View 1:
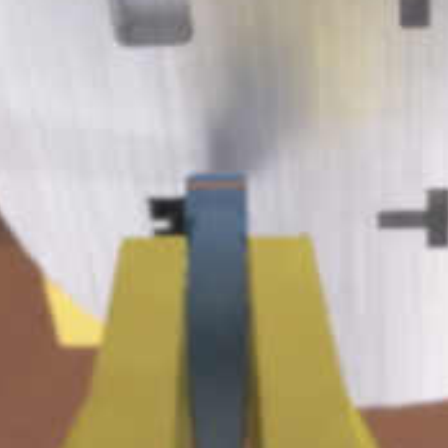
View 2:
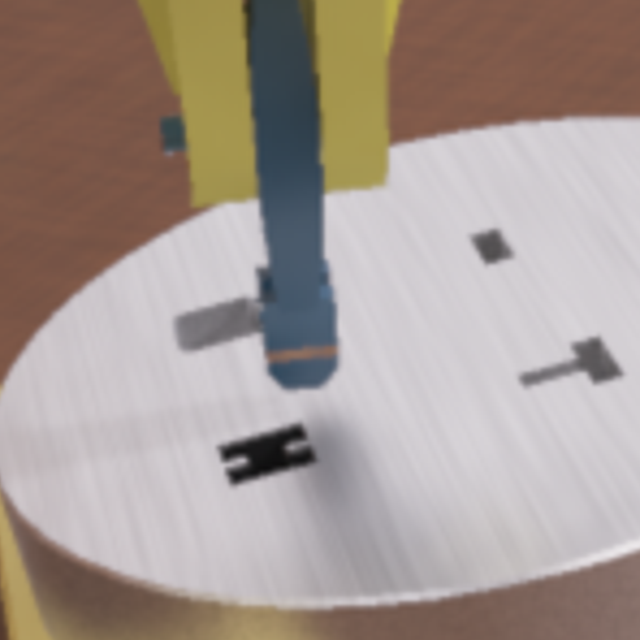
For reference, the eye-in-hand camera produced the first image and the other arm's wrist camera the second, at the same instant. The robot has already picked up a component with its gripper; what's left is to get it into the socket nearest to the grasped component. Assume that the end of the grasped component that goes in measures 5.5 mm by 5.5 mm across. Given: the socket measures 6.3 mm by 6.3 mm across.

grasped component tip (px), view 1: [216, 184]
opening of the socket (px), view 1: [183, 224]
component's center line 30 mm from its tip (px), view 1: [218, 443]
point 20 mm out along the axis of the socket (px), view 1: [144, 360]
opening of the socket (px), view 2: [266, 453]
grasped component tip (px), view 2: [302, 379]
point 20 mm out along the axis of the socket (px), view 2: [204, 206]
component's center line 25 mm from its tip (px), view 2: [278, 66]
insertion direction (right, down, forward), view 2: [0.20, 0.75, 0.63]
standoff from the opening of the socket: 2.1 mm
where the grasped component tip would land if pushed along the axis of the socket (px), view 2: [308, 402]
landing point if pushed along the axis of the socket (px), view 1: [218, 173]
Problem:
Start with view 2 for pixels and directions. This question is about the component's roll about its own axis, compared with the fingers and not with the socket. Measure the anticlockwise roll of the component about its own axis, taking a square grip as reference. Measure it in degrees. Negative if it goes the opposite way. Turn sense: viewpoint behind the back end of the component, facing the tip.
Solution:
0.0
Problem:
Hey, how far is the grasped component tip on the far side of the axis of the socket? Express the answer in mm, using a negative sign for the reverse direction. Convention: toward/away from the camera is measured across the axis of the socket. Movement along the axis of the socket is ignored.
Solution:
6.3
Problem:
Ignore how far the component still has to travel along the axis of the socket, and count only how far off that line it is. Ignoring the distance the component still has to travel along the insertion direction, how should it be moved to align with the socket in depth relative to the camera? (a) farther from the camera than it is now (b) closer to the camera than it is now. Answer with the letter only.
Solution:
b
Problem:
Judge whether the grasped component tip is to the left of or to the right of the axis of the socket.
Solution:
right
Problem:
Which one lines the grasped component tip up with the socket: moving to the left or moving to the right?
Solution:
left
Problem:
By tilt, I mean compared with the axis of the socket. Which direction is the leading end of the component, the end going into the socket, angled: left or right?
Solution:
left
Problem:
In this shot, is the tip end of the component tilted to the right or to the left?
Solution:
It's tilted to the left.
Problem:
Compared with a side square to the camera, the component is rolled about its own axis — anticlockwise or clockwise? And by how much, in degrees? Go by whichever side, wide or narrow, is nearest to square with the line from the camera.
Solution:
Unclear from this view: somewhere between 13.0 deg clockwise and 15.0 deg anticlockwise. I'd look again from closer, or from another side.
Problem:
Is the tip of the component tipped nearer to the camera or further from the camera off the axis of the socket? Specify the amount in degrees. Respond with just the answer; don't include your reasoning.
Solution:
further, 5.0 deg
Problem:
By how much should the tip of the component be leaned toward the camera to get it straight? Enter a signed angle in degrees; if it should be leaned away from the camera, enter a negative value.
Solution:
5.0°
